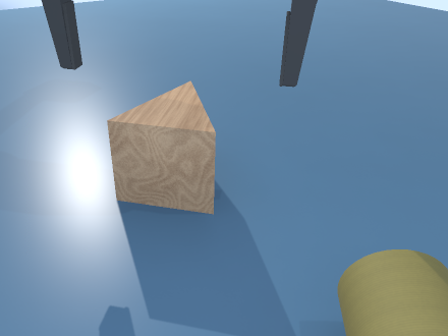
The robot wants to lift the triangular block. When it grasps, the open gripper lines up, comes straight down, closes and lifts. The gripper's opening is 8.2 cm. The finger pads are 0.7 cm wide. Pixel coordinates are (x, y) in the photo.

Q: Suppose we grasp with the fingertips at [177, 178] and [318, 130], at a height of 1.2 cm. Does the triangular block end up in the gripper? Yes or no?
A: No
